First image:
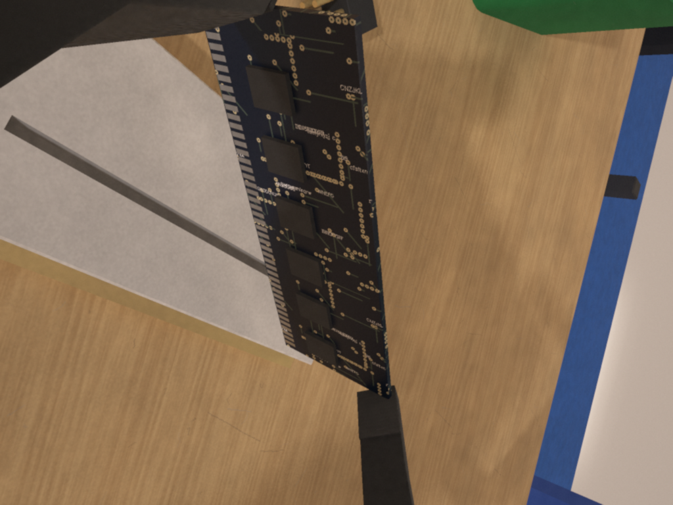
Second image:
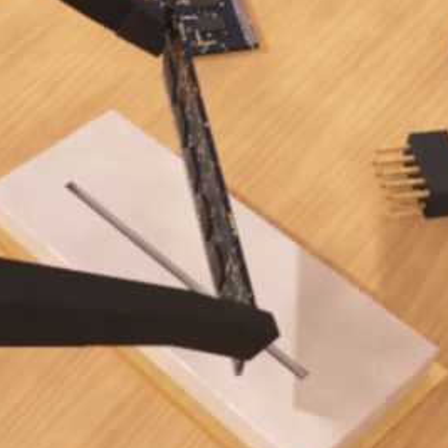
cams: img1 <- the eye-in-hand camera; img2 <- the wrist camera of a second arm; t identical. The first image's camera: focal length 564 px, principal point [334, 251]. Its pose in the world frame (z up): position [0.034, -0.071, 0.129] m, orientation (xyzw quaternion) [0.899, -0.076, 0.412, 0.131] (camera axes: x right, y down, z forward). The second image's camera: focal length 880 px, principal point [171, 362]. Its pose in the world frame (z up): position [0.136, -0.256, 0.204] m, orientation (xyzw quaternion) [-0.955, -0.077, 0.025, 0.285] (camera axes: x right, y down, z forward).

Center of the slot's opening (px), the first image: [193, 228]
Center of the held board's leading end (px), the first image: [253, 209]
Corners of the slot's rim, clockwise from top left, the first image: [17, 117], [303, 285], [299, 294], [9, 132]
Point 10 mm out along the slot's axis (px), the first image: [219, 234]
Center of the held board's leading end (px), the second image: [198, 215]
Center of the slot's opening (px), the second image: [177, 272]
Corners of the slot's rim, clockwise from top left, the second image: [66, 187], [73, 182], [306, 371], [298, 378]
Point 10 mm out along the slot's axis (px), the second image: [177, 248]
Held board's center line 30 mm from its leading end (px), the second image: [206, 143]
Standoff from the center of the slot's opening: 17.3 mm
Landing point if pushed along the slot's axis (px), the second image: [197, 258]
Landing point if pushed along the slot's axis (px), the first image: [206, 200]

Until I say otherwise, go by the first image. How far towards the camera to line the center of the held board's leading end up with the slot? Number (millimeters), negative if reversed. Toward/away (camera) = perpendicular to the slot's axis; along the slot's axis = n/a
2.1

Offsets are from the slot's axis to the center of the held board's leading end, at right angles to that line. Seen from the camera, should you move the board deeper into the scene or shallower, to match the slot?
Shallower

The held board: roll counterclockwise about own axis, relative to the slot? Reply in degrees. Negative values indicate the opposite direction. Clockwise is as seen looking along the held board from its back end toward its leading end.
-32

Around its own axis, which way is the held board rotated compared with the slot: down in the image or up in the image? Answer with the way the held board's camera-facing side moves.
Up

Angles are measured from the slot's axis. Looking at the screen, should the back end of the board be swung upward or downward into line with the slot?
upward

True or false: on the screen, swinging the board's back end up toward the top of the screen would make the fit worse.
False

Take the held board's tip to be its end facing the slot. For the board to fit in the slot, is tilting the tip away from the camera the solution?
Yes

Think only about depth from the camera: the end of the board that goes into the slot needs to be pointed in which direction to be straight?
Away from the camera
